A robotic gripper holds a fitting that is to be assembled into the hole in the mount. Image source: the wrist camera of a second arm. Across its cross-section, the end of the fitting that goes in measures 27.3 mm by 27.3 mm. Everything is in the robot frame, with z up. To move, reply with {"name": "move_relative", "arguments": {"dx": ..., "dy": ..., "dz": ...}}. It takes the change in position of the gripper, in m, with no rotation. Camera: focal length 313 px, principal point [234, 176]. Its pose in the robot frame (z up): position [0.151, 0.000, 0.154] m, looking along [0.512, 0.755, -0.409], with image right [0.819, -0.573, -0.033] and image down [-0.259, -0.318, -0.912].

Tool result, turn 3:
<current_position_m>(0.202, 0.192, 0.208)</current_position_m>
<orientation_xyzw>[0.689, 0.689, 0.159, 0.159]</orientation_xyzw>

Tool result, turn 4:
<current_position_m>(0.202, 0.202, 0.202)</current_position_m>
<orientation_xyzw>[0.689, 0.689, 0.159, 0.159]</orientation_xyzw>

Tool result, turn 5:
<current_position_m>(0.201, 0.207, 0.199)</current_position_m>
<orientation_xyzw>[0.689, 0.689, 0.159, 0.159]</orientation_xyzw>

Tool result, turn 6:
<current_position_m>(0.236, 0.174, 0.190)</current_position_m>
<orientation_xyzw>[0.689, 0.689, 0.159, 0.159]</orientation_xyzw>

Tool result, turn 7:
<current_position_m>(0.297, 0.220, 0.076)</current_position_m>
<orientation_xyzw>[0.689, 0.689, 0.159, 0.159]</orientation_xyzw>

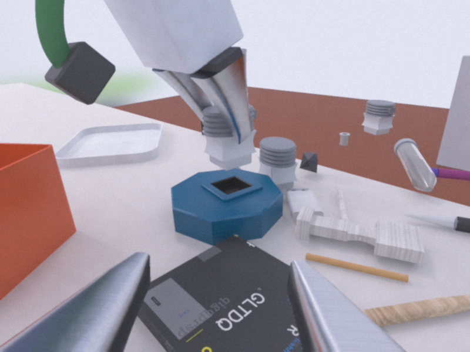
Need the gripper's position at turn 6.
(0.236, 0.174, 0.190)
